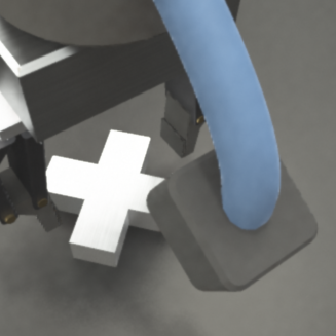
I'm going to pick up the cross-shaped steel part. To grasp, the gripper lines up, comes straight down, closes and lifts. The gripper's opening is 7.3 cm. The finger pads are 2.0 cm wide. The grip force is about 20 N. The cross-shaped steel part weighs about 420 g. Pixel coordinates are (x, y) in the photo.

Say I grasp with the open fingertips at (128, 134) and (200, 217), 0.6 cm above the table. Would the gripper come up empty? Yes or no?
Yes
